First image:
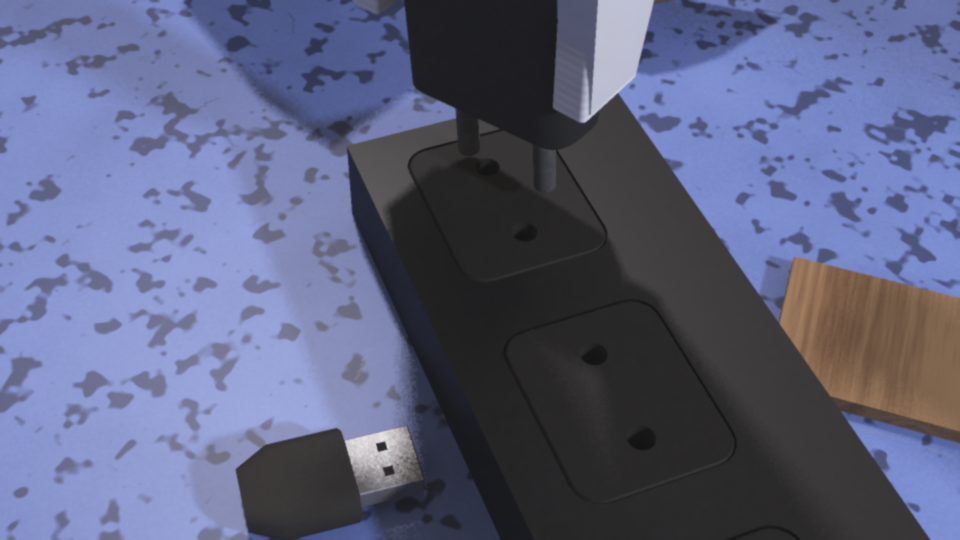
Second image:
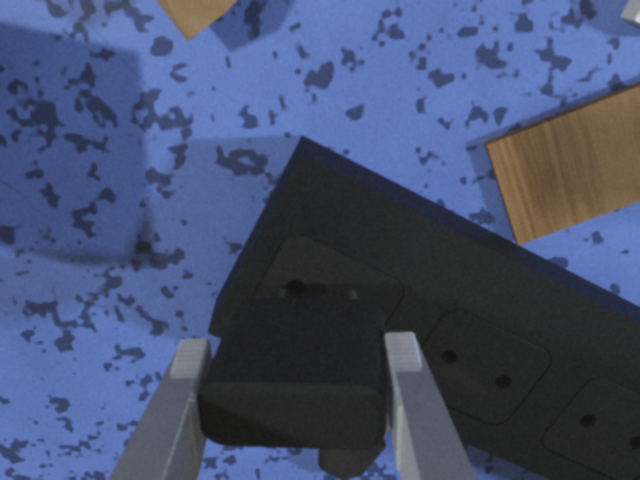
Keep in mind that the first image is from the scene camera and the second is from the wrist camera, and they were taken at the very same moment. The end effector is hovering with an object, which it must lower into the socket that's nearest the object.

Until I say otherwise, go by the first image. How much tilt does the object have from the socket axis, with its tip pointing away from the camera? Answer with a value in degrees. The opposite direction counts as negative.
-4
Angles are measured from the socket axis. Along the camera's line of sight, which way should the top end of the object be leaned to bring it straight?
Toward the camera
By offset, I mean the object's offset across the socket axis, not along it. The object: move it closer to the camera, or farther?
Closer
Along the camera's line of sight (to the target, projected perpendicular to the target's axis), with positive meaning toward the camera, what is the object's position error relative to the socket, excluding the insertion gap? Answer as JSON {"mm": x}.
{"mm": -5.1}
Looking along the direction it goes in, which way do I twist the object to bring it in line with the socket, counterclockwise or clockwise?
Twist it 29° clockwise.
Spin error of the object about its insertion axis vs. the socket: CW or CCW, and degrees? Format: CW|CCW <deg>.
CCW 29
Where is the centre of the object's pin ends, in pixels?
(506, 168)
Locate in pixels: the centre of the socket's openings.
(505, 198)
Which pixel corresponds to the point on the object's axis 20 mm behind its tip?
(502, 86)
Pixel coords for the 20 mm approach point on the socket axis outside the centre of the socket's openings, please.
(509, 123)
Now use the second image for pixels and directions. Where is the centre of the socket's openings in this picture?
(325, 301)
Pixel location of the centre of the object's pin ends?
(314, 294)
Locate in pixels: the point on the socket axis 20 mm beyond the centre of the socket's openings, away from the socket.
(327, 338)
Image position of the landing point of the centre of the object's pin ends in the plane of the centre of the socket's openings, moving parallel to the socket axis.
(314, 288)
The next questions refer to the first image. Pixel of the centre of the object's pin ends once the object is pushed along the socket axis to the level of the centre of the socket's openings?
(505, 180)
